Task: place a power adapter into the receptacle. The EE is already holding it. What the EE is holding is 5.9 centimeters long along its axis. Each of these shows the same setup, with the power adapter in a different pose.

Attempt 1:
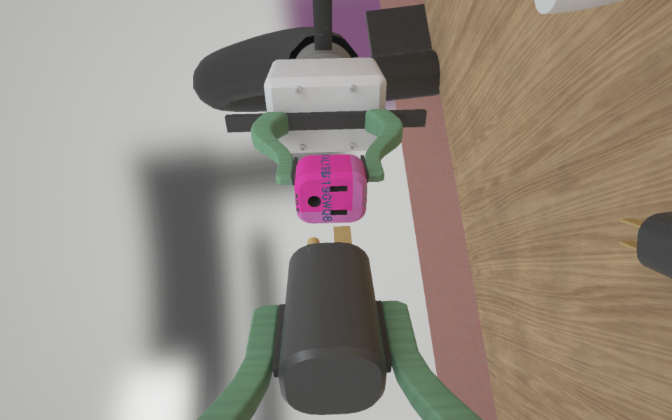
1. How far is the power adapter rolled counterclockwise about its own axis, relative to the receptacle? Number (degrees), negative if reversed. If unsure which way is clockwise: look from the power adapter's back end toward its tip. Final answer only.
0
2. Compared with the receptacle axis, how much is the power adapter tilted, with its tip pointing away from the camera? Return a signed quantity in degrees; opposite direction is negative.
0
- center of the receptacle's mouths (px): (327, 201)
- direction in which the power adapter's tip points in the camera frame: [-0.04, -0.55, 0.83]

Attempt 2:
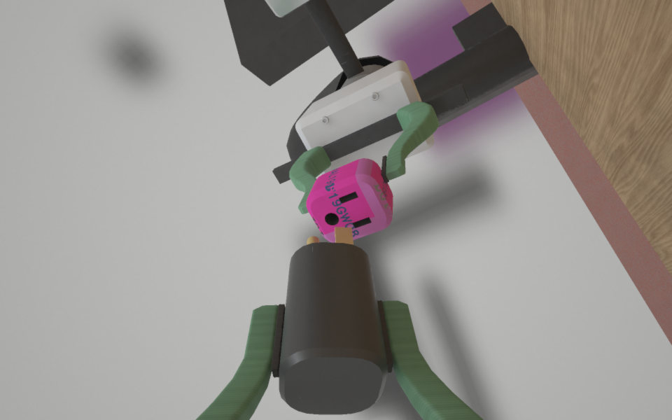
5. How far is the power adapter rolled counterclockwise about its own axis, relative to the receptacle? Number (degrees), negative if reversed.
-32
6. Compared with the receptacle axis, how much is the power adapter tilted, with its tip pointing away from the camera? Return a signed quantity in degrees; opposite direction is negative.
-3
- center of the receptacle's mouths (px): (344, 214)
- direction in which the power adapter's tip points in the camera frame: [-0.04, -0.55, 0.83]

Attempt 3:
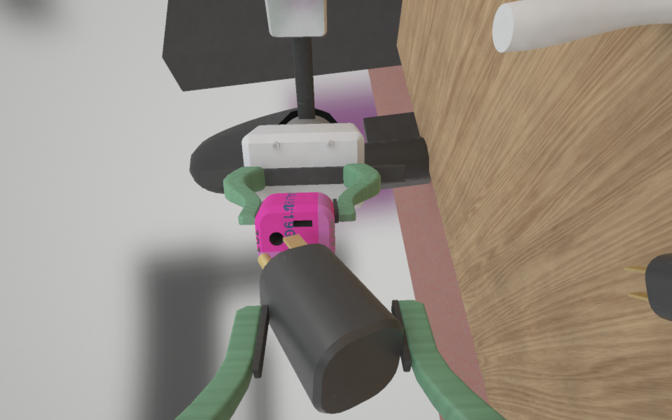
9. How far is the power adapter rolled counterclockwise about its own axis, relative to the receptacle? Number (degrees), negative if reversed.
-2
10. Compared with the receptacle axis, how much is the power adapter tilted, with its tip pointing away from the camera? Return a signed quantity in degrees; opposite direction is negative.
-2
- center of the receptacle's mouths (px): (291, 238)
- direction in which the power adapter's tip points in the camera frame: [-0.49, -0.41, 0.77]

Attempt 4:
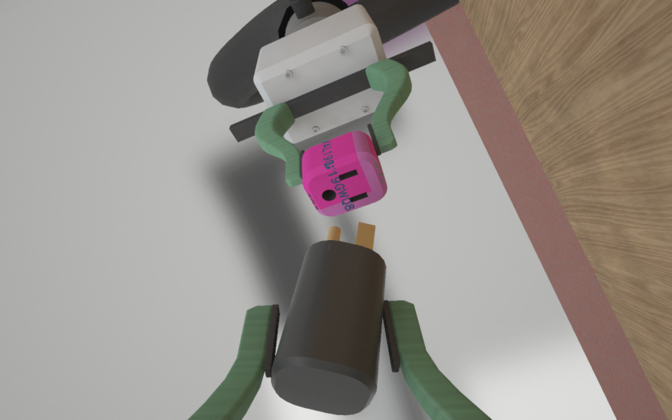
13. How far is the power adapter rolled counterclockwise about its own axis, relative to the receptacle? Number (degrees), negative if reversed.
-30
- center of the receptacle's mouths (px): (342, 190)
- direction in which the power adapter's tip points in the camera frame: [0.16, -0.65, 0.75]

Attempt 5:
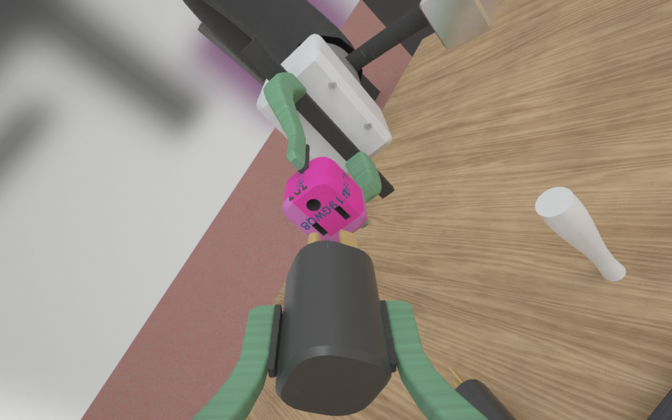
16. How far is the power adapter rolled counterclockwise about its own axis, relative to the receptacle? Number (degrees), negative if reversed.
27
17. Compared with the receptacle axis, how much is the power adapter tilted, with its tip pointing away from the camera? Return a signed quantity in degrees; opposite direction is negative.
0
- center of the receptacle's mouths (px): (323, 213)
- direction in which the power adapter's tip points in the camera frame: [-0.04, -0.55, 0.83]

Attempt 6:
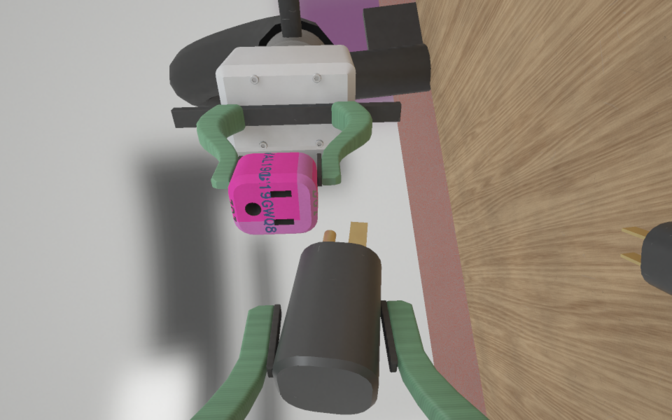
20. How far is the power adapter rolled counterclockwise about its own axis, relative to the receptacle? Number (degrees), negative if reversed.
0
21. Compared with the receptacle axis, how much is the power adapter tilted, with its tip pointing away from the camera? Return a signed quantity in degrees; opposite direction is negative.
-6
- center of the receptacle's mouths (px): (268, 208)
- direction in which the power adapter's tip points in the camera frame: [0.11, -0.63, 0.77]

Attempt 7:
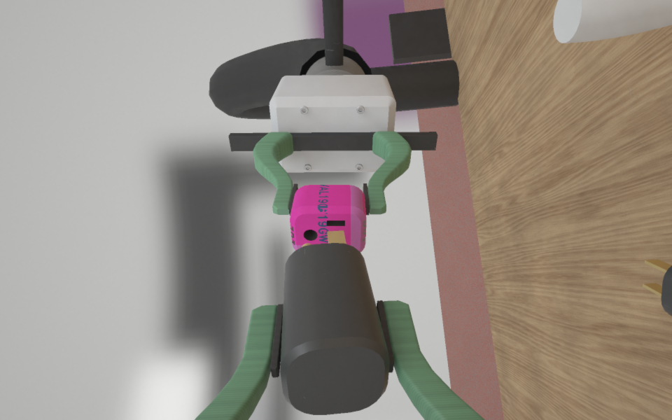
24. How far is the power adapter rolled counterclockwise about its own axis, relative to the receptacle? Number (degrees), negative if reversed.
0
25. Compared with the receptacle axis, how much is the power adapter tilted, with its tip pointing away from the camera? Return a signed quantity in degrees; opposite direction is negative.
5
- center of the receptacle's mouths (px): (324, 235)
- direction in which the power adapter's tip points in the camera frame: [-0.09, -0.48, 0.87]

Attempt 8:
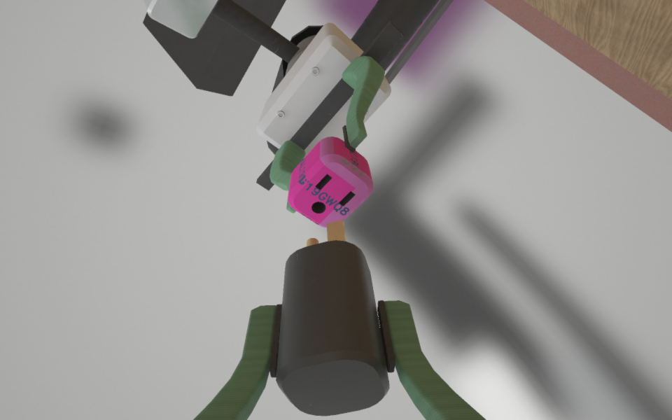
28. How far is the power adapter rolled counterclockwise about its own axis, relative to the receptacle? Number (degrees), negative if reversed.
-33
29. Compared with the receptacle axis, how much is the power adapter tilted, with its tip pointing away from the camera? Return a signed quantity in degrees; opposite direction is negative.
-2
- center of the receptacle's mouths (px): (327, 198)
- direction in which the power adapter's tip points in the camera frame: [-0.05, -0.59, 0.81]
